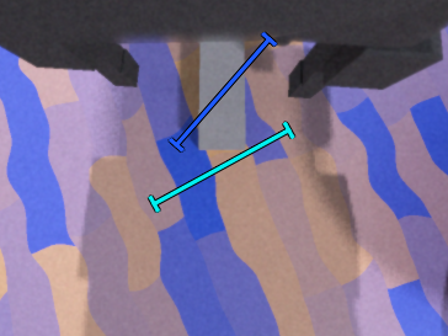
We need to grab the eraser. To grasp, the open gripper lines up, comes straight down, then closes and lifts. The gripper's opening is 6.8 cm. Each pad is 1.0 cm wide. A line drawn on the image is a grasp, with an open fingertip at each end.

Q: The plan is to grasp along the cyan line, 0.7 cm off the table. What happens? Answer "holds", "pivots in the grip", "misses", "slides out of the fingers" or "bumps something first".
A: slides out of the fingers
